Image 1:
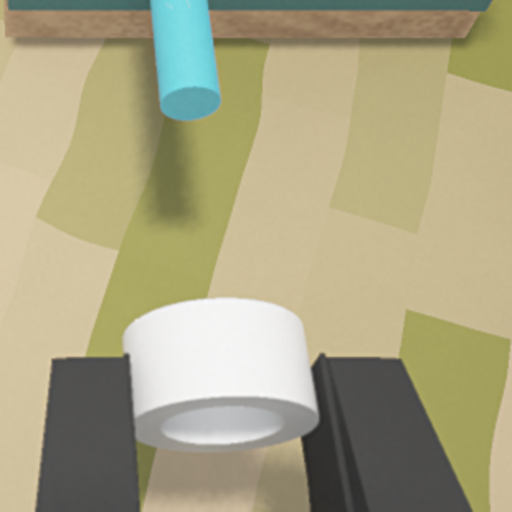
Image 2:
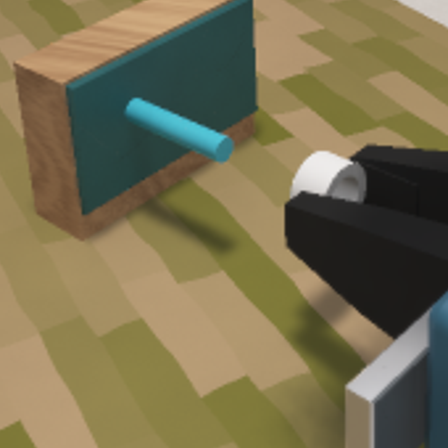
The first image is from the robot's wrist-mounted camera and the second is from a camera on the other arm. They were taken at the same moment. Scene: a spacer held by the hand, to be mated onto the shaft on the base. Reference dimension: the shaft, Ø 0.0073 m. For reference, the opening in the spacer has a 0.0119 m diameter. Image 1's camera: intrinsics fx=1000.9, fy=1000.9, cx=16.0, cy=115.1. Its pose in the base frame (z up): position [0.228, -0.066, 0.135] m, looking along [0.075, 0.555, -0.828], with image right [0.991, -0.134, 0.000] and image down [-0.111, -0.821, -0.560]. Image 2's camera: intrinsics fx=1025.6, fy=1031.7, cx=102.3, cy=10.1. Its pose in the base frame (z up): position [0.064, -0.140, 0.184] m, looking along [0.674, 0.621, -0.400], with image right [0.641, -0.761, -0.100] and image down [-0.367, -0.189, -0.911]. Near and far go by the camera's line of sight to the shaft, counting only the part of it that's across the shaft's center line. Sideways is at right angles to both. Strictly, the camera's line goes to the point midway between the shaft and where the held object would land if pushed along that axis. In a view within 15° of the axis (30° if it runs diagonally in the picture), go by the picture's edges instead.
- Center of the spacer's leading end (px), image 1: (211, 333)
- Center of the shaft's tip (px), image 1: (190, 103)
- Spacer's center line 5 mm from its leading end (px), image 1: (217, 380)
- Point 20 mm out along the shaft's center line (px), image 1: (208, 253)
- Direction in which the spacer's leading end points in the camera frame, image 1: [0.00, -0.83, 0.56]
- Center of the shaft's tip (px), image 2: (224, 150)
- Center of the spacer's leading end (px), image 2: (312, 185)
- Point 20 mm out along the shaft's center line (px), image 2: (283, 176)
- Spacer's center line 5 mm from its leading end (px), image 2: (328, 192)
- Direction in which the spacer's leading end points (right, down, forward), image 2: [-0.67, -0.24, 0.71]
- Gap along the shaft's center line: 30.1 mm
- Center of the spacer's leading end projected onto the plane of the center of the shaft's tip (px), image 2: (221, 145)
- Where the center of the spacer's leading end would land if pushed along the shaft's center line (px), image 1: (184, 93)
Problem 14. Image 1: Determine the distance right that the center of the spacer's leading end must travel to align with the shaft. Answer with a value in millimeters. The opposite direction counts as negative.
0.6
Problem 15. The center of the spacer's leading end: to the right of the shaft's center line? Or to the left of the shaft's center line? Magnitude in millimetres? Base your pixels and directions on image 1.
0.6 mm left
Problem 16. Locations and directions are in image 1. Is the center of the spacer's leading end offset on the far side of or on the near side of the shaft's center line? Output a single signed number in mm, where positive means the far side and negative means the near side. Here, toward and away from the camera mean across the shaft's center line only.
-2.2
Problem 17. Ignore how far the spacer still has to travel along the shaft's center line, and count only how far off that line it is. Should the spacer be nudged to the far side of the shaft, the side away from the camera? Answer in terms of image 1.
Yes
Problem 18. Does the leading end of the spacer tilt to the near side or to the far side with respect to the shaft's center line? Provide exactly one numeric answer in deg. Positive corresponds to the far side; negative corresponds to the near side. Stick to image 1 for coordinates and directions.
0
